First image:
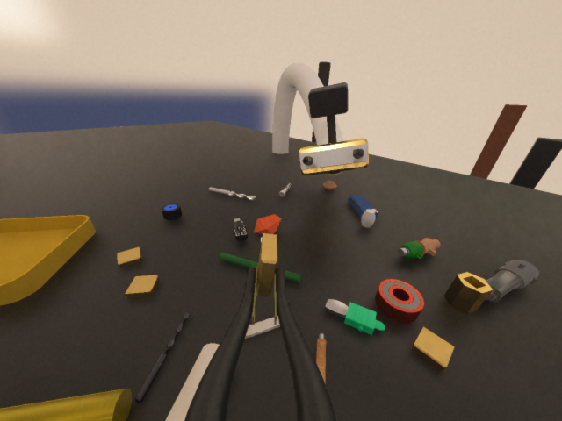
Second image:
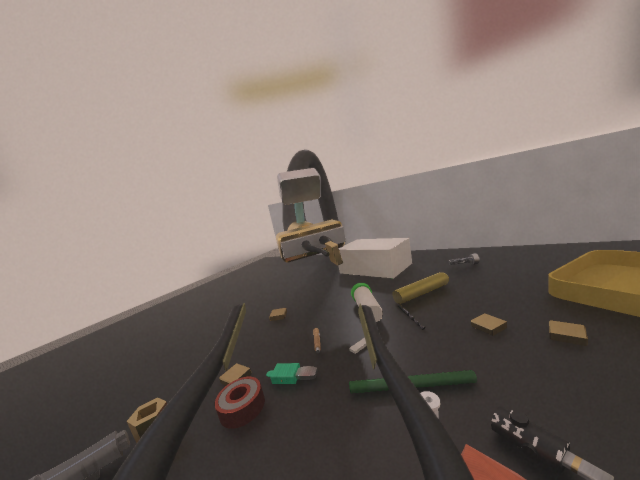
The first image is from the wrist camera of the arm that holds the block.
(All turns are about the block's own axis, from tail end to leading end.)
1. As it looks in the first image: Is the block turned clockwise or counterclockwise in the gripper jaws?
Clockwise
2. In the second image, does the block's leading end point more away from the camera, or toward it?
Toward
